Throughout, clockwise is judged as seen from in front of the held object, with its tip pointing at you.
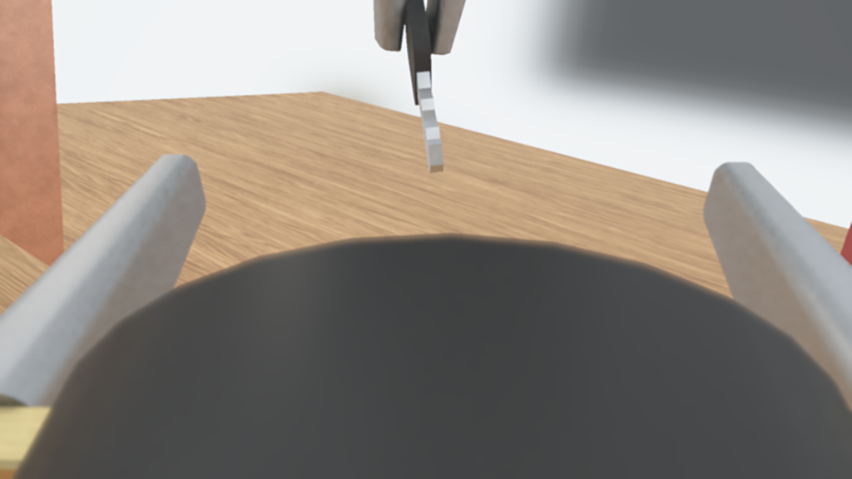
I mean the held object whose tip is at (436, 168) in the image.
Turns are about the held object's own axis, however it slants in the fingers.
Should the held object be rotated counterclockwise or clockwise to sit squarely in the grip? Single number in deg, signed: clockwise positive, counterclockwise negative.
14
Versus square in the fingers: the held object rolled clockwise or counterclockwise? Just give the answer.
counterclockwise
